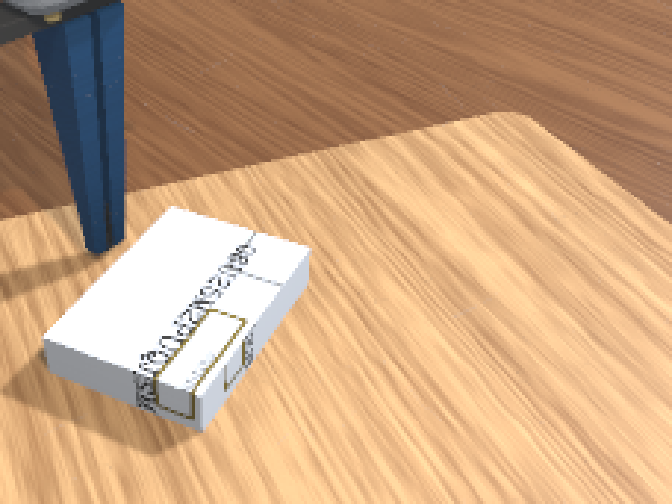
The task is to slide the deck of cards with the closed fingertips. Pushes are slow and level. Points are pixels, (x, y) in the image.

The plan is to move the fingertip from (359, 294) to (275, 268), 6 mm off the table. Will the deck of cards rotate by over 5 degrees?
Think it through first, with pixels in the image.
In the image, it goes mostly left.
The center of mass is at (185, 307). Projected to the push's height, it's at (185, 313).
The push's line passes above the center of mass.
Pushing left, above the center of mass, turns it counterclockwise.
Answer: Yes
